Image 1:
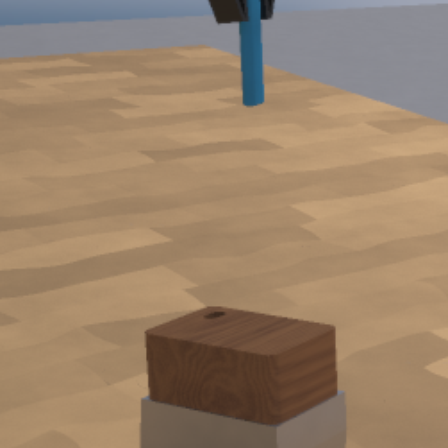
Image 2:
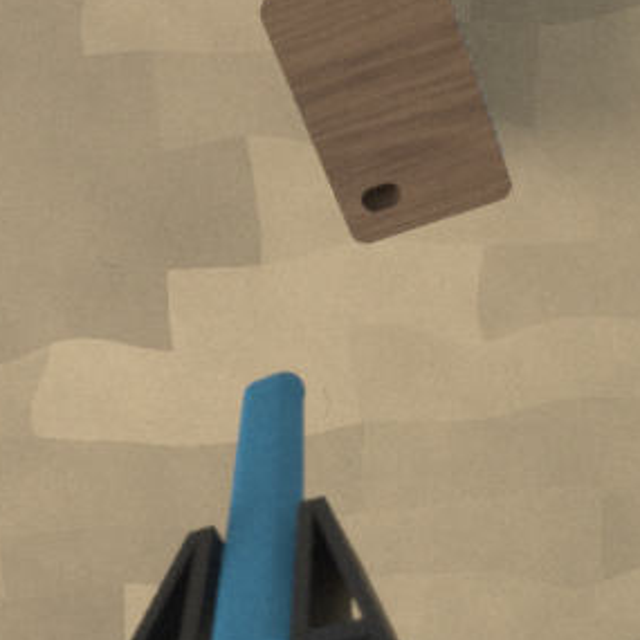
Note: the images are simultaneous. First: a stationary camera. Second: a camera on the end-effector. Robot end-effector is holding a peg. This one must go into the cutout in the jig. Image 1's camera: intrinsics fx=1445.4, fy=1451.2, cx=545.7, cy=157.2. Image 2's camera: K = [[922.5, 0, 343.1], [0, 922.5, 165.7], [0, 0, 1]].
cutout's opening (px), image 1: [214, 315]
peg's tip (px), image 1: [253, 103]
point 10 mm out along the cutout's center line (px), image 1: [213, 291]
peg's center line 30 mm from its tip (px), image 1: [250, 28]
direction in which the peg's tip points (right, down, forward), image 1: [-0.01, 0.96, 0.28]
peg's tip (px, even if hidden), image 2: [274, 391]
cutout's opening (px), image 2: [381, 197]
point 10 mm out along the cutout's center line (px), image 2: [382, 215]
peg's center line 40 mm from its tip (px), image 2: [261, 584]
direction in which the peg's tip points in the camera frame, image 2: [-0.04, -0.31, 0.95]
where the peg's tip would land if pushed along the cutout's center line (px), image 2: [301, 174]
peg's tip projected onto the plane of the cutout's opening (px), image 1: [263, 308]
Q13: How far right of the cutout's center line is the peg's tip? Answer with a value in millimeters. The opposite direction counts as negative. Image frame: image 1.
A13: +19.6
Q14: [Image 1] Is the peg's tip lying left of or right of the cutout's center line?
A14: right
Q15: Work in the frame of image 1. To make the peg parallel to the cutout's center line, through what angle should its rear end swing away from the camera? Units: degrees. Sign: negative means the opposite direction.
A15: +6
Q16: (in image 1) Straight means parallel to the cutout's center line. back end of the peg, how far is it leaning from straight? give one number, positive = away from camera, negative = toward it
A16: -6°
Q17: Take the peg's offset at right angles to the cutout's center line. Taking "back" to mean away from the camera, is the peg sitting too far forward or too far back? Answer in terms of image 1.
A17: too far back
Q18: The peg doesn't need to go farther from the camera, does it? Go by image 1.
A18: No, it doesn't.
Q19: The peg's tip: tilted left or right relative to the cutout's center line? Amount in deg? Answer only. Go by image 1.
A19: 0°
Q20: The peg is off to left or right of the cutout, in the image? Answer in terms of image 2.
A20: Left
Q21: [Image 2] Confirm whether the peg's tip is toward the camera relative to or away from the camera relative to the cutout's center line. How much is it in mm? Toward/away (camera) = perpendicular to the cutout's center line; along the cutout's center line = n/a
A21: toward, 5.5 mm
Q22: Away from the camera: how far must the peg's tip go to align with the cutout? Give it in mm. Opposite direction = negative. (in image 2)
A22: +5.5
